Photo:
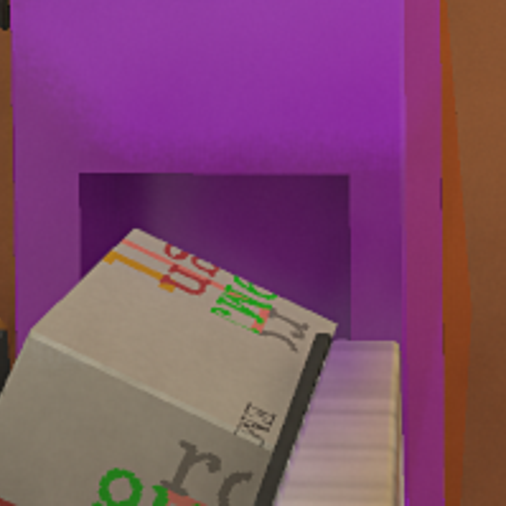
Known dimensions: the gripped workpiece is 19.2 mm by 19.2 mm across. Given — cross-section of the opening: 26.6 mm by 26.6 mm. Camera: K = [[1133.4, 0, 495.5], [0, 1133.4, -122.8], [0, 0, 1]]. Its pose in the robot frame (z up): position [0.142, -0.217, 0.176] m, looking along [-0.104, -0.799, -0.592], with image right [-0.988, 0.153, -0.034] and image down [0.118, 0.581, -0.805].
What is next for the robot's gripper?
Turn the gripped workpiece 25.6 degrees counterclockwise, as seen from its tail end. Then push it straight in.
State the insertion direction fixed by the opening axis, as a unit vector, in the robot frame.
[-0.15, -0.80, -0.58]
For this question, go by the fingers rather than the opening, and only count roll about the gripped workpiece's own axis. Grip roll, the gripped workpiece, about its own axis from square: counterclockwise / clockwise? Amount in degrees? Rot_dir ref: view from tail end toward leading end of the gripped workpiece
Clockwise, 25.6 degrees
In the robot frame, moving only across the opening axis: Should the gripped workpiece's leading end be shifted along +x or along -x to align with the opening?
+x
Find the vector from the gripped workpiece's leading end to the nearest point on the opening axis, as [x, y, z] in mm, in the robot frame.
[1.4, -0.6, 0.5]
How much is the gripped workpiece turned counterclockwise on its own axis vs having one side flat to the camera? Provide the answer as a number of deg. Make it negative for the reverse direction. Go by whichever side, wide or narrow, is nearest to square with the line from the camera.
6.8
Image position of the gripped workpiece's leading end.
(189, 374)
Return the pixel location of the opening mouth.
(215, 309)
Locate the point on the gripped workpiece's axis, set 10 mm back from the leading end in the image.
(153, 433)
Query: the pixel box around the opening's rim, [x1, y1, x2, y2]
[78, 172, 352, 447]
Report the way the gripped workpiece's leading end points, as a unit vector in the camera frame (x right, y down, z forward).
[0.02, -0.02, 1.00]
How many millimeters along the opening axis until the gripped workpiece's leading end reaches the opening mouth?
12 mm
